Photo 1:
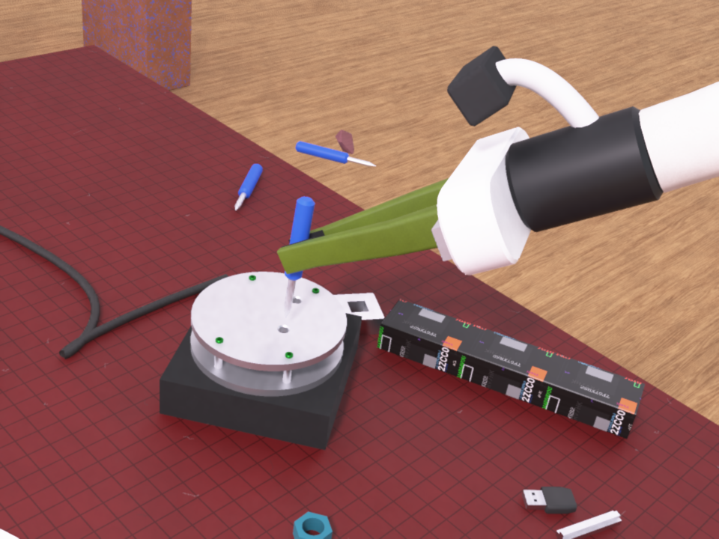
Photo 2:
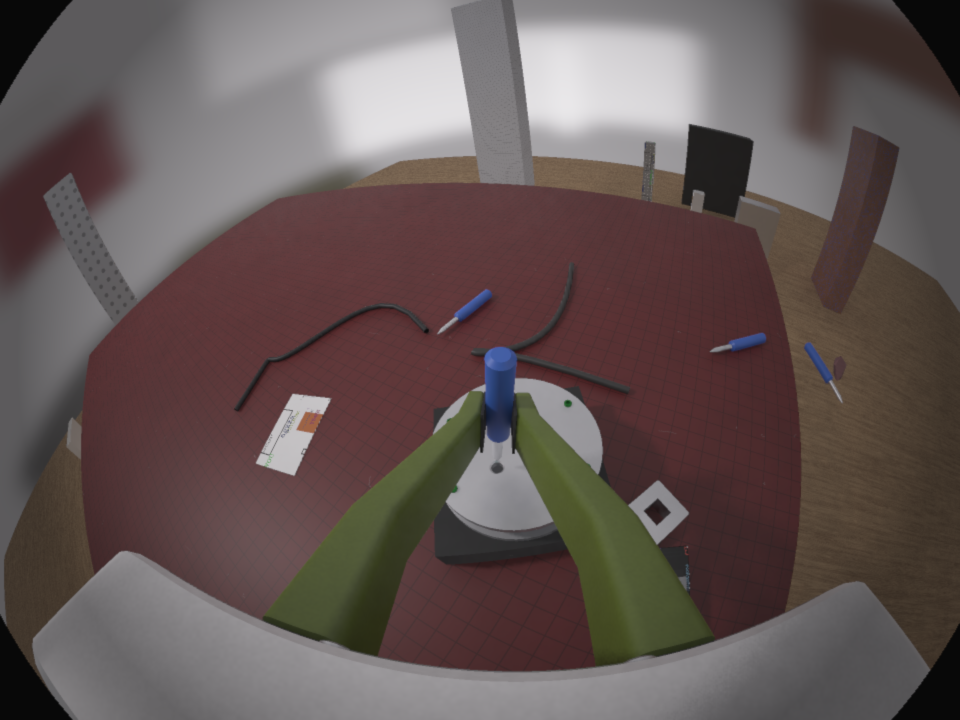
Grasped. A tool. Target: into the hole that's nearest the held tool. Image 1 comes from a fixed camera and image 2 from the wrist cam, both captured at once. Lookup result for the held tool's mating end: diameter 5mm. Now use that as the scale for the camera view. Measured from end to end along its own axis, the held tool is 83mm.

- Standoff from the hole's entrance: 8.7 mm

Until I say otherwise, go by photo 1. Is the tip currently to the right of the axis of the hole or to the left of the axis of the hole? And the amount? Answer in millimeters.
Right, 0.7 mm

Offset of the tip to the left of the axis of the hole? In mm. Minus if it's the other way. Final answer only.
-0.7
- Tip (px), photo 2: [497, 460]
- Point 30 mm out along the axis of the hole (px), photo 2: [490, 440]
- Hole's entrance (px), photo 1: [283, 329]
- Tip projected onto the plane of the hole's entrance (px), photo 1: [284, 328]
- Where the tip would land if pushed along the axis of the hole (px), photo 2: [498, 467]
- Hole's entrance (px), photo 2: [497, 467]

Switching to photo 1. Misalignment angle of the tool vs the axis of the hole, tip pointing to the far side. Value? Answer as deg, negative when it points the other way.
-6

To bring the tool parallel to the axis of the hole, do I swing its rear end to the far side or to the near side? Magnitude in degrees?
Near side, 6 deg

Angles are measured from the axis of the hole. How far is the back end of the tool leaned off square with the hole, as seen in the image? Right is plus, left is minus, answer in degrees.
4°

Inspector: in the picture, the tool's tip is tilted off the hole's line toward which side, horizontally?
Left
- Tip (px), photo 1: [285, 317]
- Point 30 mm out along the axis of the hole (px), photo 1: [287, 290]
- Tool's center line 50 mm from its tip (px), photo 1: [297, 248]

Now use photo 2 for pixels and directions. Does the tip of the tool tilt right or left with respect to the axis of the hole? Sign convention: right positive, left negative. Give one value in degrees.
-6

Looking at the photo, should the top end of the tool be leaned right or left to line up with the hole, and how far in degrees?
Left, 6°
